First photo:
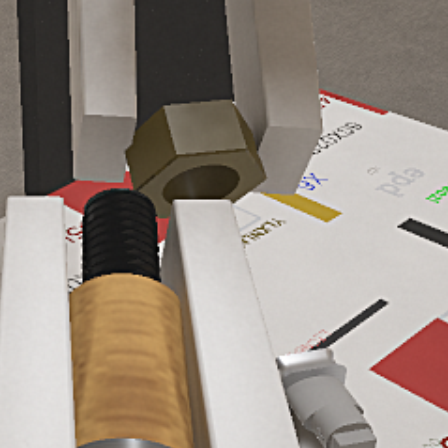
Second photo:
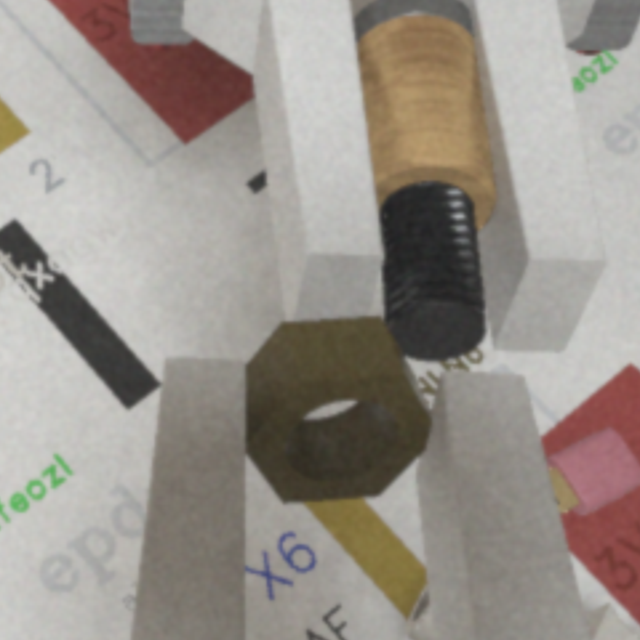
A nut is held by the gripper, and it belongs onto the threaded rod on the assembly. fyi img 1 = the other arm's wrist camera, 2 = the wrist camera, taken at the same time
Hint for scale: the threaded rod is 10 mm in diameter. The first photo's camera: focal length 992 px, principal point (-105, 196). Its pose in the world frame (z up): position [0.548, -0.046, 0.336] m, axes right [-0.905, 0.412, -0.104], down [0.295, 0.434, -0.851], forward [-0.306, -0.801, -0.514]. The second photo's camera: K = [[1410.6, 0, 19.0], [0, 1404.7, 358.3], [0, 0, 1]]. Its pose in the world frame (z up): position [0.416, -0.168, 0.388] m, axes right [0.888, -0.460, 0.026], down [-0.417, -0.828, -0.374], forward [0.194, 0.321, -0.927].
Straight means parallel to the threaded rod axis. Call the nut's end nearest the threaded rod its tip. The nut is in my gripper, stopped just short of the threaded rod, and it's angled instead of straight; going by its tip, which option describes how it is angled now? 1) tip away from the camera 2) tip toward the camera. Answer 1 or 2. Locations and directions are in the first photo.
1

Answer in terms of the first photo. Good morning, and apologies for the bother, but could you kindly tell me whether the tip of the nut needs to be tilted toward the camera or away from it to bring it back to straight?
Toward

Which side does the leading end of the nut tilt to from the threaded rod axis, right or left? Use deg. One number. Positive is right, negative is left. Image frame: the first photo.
8

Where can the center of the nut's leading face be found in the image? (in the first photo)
(200, 186)

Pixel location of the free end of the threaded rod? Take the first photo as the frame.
(118, 211)

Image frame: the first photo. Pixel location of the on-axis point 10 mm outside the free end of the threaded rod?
(117, 160)

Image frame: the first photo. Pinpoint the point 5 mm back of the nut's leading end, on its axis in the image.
(192, 157)

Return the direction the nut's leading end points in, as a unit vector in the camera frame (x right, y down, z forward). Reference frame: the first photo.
[0.07, 0.84, -0.54]

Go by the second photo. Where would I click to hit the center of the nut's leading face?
(320, 379)

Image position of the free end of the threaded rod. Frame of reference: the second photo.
(436, 334)

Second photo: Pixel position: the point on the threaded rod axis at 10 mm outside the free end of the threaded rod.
(443, 418)

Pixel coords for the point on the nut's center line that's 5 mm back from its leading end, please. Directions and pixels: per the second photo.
(332, 415)

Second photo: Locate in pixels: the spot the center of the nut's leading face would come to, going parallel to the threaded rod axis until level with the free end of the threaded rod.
(318, 330)

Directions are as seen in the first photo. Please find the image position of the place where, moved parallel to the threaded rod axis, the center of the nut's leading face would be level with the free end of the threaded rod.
(204, 218)
